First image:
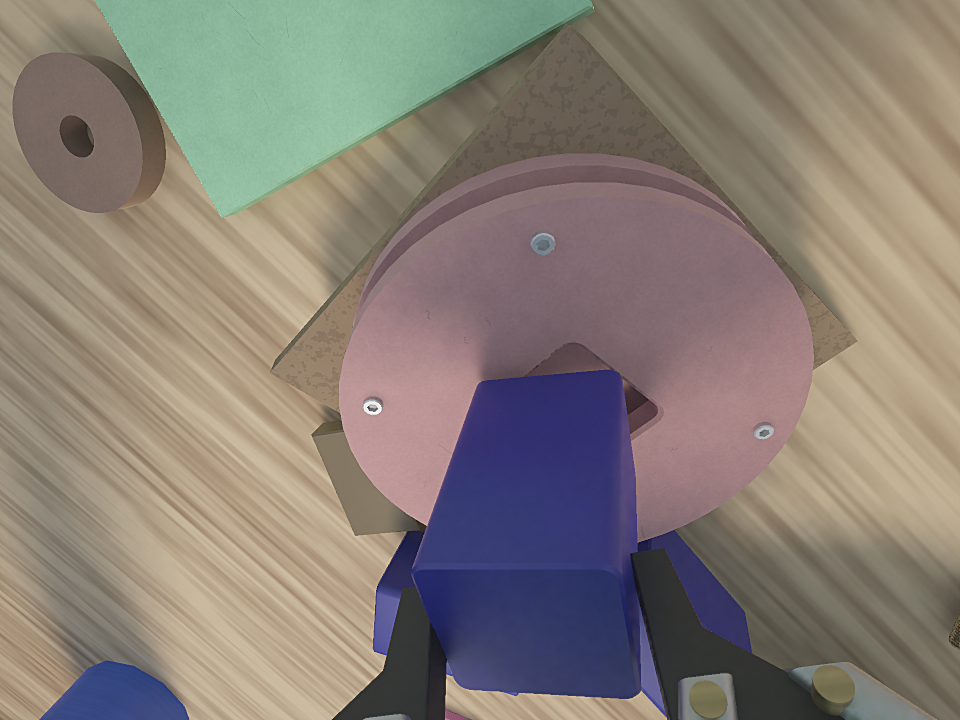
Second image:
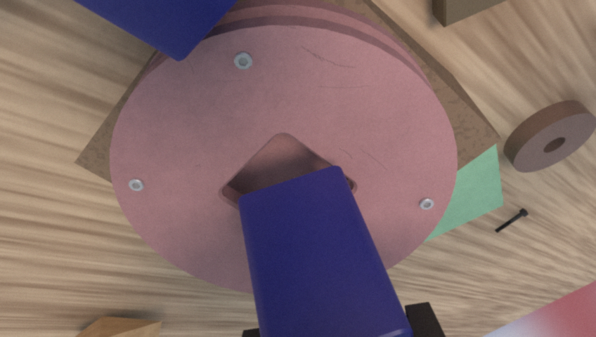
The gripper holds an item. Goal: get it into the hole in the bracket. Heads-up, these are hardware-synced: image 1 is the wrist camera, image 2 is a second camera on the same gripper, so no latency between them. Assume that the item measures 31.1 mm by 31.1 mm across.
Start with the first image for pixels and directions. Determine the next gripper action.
Tilt the item's tail end 11° right and 8° to the far side, pivoting on its tip. Roll it 34° counterclockwise, as seen from its tail end. Move the item 3.0 mm right and 3.2 mm to the far side. Then push it straight in.
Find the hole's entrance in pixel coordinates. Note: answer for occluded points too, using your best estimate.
(568, 418)
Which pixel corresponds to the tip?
(557, 432)
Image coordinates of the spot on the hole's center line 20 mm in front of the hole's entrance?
(581, 485)
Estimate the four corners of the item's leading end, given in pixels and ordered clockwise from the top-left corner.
(477, 382), (618, 369), (633, 481), (505, 486)
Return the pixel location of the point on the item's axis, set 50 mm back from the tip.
(528, 635)
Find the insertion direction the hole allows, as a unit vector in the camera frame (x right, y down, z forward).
[-0.01, -0.61, 0.79]
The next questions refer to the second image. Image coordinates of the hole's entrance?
(287, 191)
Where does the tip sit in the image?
(299, 212)
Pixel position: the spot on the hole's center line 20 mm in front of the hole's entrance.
(287, 238)
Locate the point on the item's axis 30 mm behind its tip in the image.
(325, 298)
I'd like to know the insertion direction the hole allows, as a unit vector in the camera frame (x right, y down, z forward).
[-0.01, -0.61, 0.79]
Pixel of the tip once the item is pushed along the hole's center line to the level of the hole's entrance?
(299, 196)
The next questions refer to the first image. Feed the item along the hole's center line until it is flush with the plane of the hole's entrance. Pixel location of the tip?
(553, 411)
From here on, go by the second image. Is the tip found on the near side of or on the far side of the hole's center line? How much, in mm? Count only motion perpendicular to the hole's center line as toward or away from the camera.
far side, 2.5 mm
